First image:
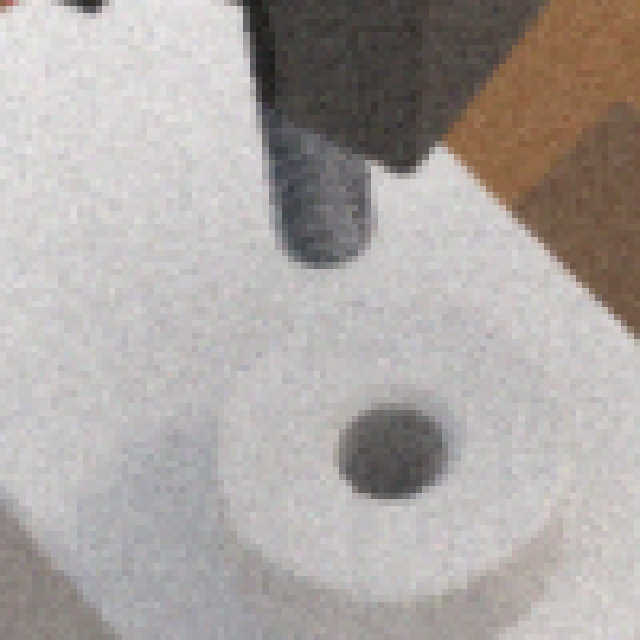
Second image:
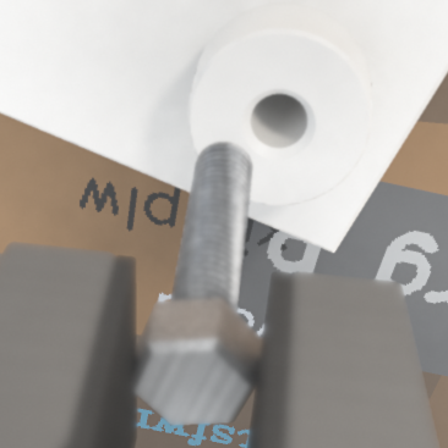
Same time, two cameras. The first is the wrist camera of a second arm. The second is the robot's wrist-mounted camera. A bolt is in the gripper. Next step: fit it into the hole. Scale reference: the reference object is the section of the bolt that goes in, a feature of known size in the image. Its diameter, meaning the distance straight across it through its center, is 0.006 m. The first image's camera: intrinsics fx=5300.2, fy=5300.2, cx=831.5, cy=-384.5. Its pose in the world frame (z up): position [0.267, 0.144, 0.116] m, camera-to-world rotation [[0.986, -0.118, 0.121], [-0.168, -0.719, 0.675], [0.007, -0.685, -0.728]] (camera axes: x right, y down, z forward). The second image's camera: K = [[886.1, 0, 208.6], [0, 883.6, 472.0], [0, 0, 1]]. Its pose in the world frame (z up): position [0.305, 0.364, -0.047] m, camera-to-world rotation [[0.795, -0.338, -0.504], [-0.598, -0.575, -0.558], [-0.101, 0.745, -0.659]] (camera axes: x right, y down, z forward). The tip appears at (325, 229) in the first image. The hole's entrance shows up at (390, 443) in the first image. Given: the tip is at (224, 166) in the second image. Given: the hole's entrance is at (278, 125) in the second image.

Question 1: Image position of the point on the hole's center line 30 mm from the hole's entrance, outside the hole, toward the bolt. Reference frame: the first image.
(361, 131)
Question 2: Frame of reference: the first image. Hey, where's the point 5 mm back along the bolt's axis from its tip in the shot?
(319, 180)
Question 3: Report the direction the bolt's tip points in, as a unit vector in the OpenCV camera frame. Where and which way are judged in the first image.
[0.00, 0.66, 0.75]
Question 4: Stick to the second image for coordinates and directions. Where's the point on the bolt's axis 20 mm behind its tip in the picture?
(206, 289)
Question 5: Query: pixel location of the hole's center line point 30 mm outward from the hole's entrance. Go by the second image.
(262, 280)
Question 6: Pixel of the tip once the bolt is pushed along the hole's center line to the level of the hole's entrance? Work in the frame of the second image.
(235, 100)
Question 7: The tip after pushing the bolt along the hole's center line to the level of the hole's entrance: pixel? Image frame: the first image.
(340, 376)
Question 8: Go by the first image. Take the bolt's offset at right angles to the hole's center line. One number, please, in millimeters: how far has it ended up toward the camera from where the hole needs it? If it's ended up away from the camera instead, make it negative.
-5.2 mm
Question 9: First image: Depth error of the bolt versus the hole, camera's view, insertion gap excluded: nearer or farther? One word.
farther
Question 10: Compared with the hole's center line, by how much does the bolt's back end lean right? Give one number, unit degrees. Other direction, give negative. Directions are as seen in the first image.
-1
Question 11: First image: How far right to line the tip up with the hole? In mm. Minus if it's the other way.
+2.5
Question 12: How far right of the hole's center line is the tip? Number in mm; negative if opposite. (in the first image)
-2.5
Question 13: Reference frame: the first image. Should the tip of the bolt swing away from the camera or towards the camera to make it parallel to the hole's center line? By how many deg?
2° towards
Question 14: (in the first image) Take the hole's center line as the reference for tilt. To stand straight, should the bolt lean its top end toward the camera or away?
away
